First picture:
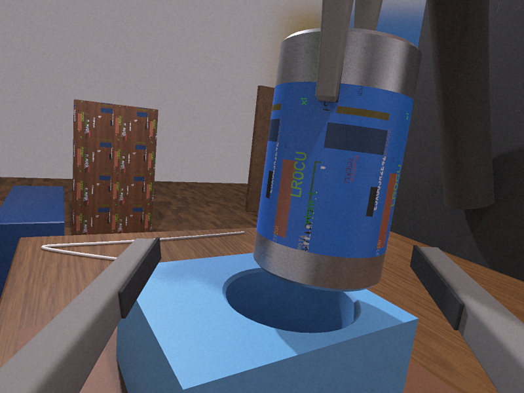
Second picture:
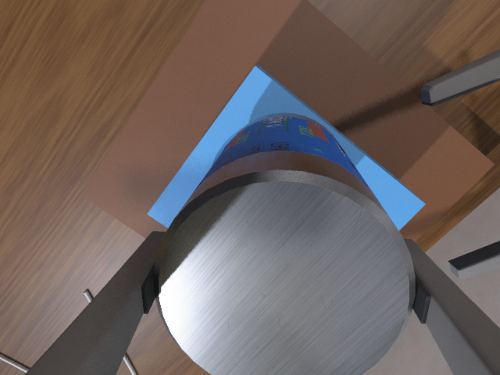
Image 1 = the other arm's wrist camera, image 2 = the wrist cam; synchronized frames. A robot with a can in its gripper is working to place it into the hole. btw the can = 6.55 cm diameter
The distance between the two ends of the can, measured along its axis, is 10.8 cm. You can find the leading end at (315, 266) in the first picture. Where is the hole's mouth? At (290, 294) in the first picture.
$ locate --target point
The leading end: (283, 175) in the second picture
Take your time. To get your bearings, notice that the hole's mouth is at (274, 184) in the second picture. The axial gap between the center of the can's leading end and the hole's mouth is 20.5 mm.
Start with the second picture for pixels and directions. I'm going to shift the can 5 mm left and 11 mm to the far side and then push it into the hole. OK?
Not yet. Swing the can's tail end 2° right, pivoting on its leading end. Then make that move, and slide it straight in.
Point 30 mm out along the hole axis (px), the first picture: (297, 242)
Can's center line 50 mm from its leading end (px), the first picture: (329, 171)
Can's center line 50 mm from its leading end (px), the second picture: (282, 211)
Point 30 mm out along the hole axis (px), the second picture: (275, 202)
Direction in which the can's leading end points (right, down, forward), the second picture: [0.07, -0.31, 0.95]
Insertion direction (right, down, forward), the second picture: [0.03, -0.32, 0.95]
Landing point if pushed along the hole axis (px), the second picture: (281, 165)
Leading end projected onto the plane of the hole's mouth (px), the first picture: (309, 302)
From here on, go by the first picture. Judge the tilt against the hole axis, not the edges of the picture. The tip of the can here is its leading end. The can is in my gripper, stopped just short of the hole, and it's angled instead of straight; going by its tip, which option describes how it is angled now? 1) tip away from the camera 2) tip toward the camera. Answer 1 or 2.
2
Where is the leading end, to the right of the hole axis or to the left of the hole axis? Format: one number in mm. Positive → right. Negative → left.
+11
